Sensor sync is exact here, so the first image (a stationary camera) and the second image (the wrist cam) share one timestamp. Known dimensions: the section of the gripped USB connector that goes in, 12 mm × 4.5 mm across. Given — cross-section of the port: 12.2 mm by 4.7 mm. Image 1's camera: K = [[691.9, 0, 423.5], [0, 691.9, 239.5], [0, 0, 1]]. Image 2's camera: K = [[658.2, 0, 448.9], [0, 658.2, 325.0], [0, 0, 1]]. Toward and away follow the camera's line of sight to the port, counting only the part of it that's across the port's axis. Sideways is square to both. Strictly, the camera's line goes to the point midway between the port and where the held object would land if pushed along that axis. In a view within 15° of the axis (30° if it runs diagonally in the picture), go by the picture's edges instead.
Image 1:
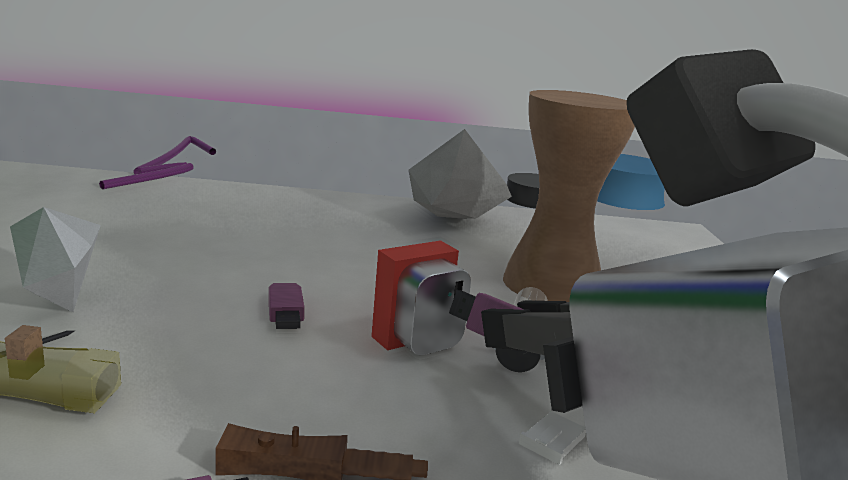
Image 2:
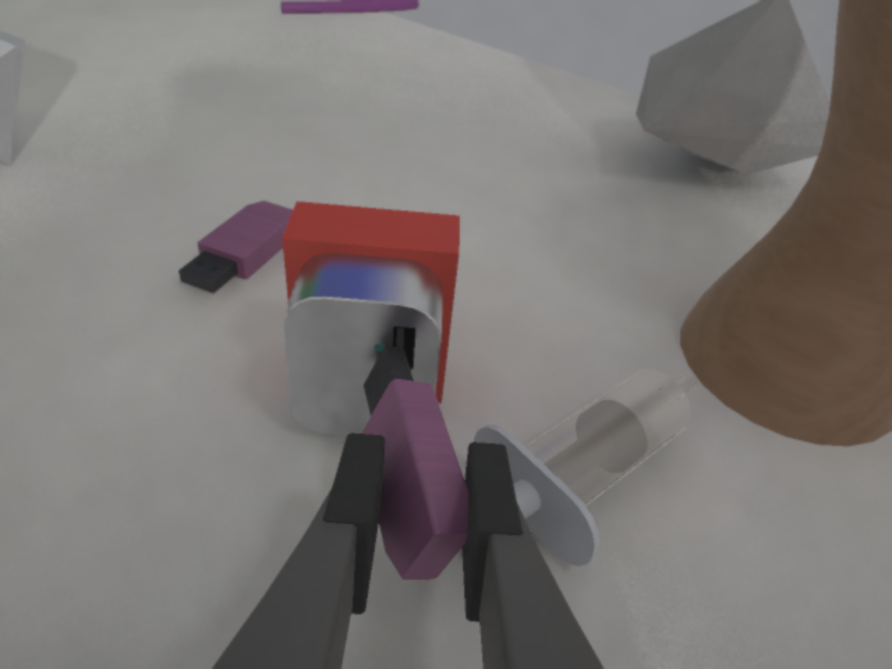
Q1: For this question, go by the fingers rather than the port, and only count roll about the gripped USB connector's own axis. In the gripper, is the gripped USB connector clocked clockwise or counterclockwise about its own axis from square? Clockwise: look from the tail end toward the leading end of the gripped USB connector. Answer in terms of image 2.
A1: clockwise
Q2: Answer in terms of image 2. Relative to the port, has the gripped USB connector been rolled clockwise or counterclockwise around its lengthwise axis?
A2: clockwise
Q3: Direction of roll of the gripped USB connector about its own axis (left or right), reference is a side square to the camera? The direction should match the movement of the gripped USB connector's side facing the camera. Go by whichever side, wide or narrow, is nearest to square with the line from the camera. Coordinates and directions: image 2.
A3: right
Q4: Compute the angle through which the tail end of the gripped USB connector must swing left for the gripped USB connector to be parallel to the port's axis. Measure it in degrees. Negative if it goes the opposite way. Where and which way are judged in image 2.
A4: +16.9
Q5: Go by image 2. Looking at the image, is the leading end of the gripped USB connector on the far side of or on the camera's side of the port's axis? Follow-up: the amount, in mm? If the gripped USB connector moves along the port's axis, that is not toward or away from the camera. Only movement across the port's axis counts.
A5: far side, 2.9 mm
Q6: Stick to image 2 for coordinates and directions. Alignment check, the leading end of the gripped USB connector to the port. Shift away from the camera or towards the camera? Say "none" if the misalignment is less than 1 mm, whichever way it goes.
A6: towards
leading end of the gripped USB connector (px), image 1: [454, 301]
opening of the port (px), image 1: [458, 292]
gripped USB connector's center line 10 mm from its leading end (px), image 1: [472, 309]
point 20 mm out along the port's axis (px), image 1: [484, 309]
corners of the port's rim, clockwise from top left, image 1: [455, 281], [463, 280], [460, 303], [452, 304]
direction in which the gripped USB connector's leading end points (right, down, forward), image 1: [-0.78, -0.30, 0.55]
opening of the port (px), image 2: [403, 348]
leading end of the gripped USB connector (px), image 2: [383, 366]
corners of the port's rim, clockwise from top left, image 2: [393, 325], [416, 327], [413, 370], [391, 368]
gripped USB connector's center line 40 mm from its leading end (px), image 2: [430, 536]
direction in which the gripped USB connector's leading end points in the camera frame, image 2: [-0.27, -0.66, 0.70]
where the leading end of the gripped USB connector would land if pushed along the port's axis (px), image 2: [384, 356]
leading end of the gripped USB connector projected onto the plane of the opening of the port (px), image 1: [450, 299]
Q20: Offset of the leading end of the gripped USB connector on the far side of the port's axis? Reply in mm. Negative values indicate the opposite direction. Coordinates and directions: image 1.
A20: -1.7
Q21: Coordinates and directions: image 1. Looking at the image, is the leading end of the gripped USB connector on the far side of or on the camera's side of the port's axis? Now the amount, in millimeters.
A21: camera's side, 1.7 mm
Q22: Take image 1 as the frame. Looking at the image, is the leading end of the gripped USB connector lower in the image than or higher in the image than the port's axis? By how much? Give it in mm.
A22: lower, 4.5 mm
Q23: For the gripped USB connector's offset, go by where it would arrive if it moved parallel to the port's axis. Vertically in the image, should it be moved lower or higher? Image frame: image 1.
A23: Higher
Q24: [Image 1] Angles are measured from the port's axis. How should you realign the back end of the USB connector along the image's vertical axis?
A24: Tilt it down
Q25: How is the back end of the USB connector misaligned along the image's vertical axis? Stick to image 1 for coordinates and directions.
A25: Tilted up
